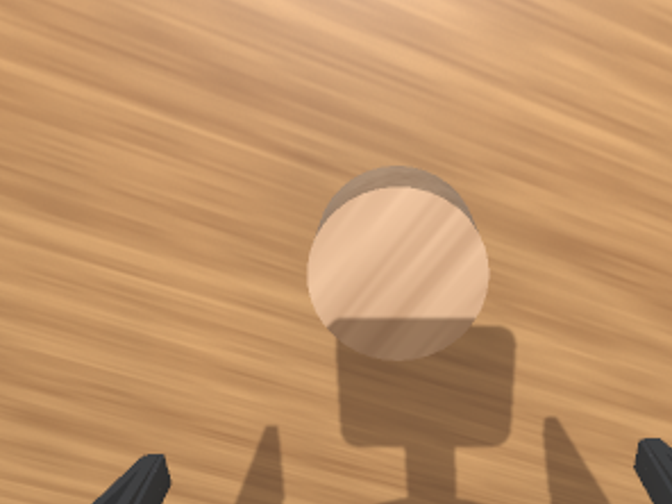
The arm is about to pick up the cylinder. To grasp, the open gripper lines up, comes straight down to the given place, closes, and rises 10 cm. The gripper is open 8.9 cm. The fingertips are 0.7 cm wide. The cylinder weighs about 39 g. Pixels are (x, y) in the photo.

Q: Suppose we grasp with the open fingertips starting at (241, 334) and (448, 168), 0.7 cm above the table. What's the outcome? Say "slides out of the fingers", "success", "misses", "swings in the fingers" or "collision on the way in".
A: success
